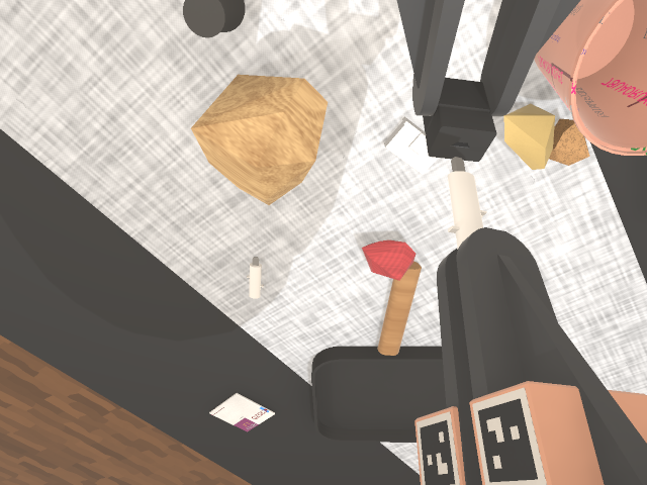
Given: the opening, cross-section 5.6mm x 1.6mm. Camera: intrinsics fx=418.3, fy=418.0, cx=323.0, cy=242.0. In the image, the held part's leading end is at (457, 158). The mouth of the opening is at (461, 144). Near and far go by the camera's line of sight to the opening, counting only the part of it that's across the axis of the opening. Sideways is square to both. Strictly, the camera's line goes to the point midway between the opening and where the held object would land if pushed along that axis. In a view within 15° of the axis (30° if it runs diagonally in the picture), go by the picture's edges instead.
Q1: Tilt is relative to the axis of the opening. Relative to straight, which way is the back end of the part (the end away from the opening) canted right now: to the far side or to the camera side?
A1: Far side
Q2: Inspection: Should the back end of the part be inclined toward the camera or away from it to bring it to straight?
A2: The back end should be inclined 2.9° toward the camera.
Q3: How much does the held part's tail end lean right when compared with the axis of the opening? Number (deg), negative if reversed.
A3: -1.4
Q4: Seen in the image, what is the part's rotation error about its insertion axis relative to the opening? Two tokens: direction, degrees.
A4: clockwise 10.2
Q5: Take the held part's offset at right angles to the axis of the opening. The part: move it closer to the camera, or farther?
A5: Closer
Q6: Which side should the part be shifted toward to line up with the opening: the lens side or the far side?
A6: the lens side
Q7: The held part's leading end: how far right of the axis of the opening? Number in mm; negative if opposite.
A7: -1.7
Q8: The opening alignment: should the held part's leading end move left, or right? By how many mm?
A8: 1.7 mm right
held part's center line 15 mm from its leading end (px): (464, 199)
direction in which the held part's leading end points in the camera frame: [0.03, -0.87, 0.48]
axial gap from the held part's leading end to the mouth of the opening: 3.3 mm
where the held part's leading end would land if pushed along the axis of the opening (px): (456, 150)
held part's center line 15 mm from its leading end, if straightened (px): (465, 197)
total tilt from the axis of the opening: 3.2 deg
